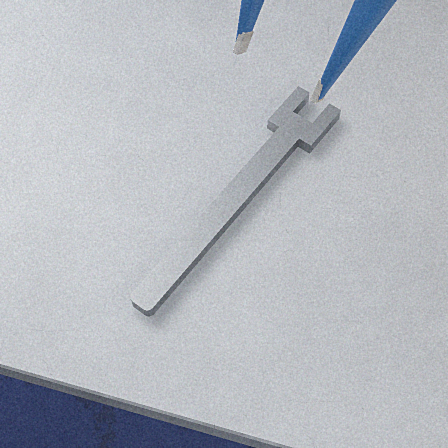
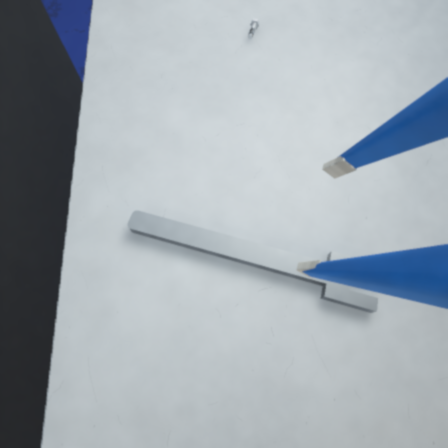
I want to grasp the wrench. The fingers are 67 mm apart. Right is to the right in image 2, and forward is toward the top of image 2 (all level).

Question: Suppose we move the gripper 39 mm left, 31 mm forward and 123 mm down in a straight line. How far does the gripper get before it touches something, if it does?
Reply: All the way
